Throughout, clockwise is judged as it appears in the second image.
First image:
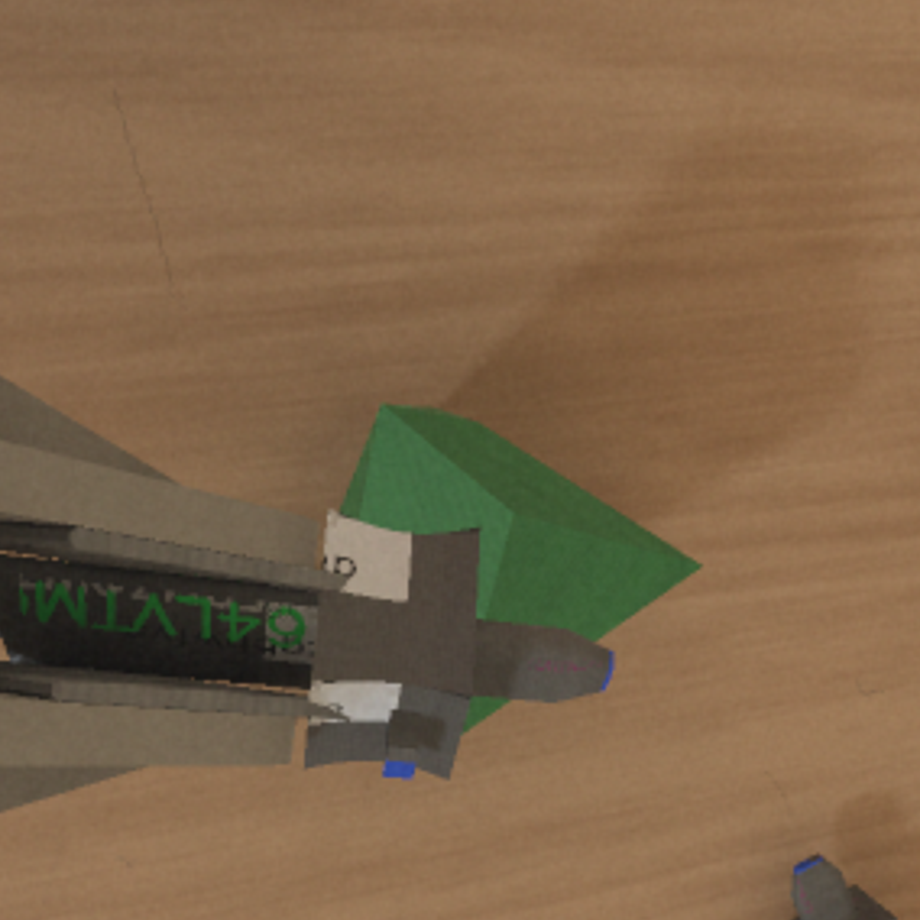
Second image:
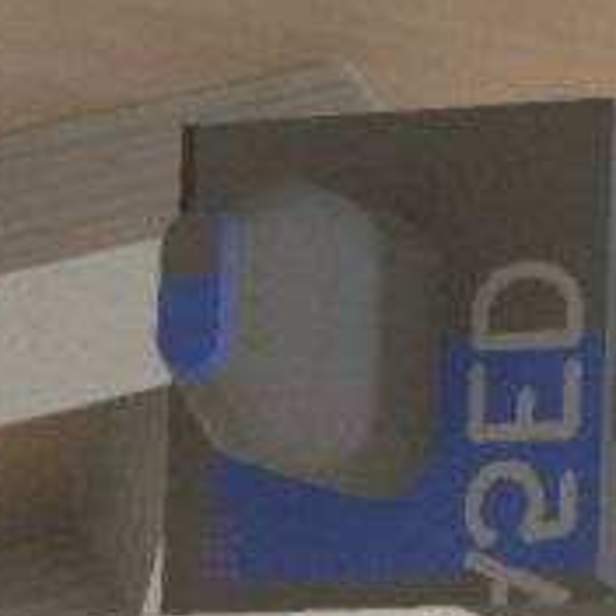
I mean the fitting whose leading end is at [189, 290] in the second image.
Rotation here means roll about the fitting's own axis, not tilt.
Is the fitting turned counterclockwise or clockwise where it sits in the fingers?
clockwise
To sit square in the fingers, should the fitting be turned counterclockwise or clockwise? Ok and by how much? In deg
counterclockwise, 29 degrees
